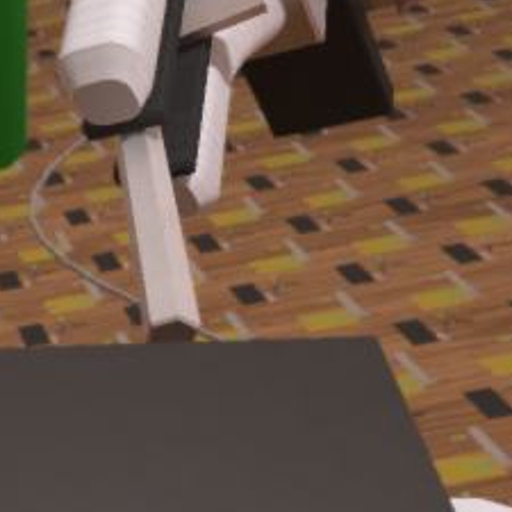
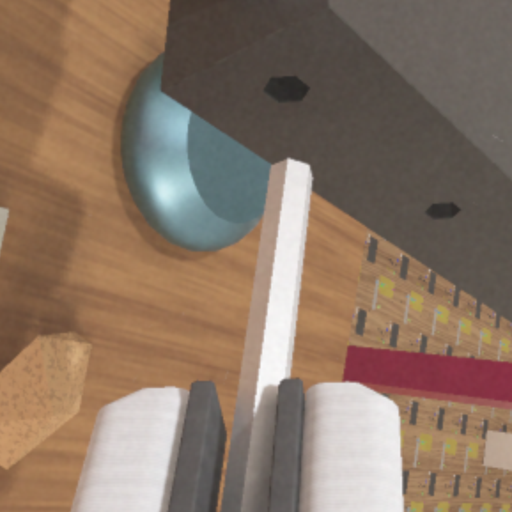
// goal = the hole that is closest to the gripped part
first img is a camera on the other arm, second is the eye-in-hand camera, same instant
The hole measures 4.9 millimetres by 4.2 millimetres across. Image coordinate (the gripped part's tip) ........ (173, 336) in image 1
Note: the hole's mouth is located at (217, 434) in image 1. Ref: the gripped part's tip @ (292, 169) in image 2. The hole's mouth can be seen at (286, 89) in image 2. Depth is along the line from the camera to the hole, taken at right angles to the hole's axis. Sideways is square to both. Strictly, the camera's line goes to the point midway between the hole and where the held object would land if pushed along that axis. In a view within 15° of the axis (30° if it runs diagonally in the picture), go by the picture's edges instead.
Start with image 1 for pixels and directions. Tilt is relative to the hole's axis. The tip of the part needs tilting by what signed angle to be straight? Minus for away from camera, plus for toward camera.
-4.7°

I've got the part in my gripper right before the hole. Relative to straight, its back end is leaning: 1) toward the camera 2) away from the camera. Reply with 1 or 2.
2

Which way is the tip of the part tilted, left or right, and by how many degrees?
Left, 4.2 degrees

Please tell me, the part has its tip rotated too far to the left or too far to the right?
Too far to the left.

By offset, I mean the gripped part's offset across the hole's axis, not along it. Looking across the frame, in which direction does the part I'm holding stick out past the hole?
To the left.

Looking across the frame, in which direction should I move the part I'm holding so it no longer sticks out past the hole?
To the right.
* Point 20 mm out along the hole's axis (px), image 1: (156, 231)
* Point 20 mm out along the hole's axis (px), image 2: (284, 270)
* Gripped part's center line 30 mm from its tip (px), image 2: (250, 491)
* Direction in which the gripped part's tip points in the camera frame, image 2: [0.05, -0.83, 0.55]
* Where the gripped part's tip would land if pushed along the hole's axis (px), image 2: (292, 94)
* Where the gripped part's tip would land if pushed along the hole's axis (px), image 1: (202, 435)

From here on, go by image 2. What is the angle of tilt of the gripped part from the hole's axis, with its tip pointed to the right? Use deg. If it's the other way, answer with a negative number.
5.7

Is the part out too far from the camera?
Yes

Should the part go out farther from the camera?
No

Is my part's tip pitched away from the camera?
Yes.

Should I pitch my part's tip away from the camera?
No.
